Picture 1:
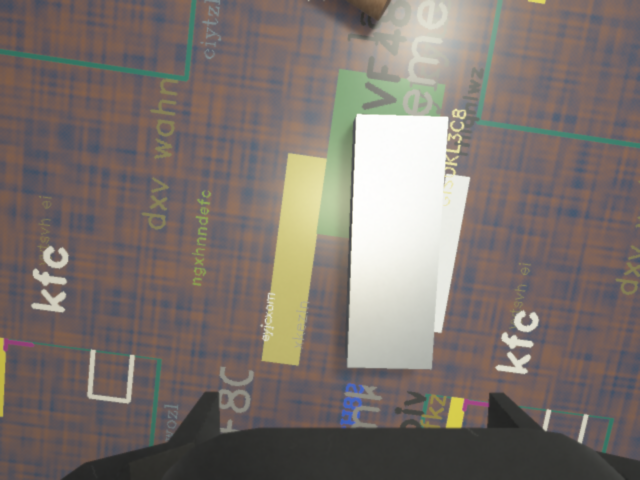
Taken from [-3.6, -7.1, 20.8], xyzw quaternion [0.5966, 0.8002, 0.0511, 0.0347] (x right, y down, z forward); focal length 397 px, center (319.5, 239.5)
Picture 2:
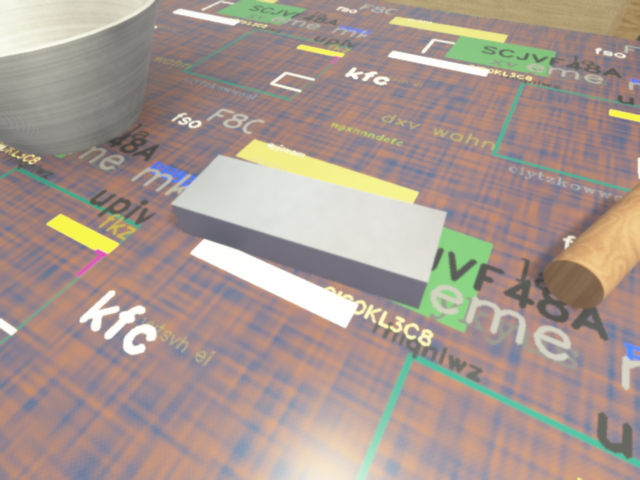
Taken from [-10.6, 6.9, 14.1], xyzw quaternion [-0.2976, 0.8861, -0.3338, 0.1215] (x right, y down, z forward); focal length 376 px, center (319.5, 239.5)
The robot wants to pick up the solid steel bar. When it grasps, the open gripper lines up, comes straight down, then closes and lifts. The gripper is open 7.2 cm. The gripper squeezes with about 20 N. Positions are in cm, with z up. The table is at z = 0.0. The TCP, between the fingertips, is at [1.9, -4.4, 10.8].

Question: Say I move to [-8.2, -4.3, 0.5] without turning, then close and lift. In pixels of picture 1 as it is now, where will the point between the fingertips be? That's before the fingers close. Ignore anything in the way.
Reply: [397, 118]

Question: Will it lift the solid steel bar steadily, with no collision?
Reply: No

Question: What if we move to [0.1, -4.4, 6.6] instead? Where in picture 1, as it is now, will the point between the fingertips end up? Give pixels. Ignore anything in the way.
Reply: [358, 309]

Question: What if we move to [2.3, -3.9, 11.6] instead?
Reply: [373, 457]

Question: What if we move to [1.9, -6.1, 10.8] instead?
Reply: [295, 400]

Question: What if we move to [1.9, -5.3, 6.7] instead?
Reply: [321, 348]

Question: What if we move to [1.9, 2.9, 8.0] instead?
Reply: [549, 427]

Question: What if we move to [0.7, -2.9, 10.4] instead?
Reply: [417, 386]

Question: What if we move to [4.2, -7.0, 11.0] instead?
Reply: [237, 475]
